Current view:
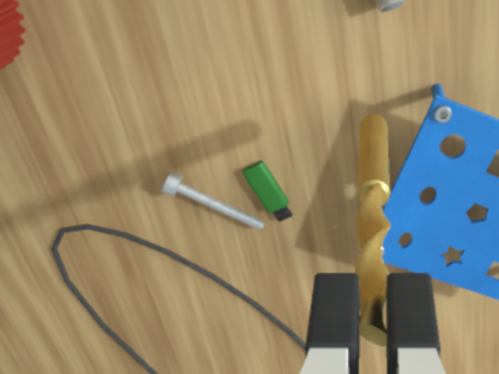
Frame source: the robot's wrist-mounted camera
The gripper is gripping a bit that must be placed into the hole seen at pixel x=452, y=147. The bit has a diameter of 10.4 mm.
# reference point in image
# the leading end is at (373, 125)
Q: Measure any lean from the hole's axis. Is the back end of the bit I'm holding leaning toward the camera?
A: No.

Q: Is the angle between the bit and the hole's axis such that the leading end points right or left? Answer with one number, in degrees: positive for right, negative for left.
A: 0

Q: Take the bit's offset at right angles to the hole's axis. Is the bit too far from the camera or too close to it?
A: Too close to the camera, by 20.2 mm.

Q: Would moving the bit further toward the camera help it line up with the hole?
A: No

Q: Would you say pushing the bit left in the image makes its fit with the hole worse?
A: Yes

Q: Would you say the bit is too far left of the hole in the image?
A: Yes

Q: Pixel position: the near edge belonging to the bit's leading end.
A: (371, 115)

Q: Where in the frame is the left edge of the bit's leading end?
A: (362, 127)

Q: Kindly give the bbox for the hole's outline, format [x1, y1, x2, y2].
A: [439, 134, 466, 159]

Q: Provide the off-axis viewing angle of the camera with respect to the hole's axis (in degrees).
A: 25

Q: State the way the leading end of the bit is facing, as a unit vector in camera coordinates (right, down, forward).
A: [0.00, -0.63, 0.78]

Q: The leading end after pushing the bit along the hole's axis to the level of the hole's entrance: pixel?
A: (373, 112)

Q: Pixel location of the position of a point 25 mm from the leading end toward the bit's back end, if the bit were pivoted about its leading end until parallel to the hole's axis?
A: (373, 153)

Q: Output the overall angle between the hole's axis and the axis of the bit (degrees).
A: 3
